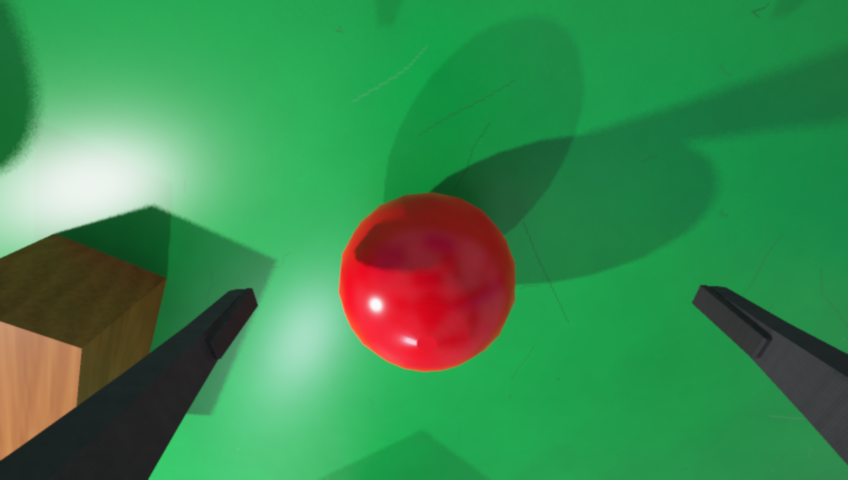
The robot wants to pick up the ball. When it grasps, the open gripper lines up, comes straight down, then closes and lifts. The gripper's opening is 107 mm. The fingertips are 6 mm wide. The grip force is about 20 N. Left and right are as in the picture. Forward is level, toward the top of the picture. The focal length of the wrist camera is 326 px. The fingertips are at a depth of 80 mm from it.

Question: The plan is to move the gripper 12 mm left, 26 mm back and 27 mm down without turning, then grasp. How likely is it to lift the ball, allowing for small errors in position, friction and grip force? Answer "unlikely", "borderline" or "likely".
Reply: likely
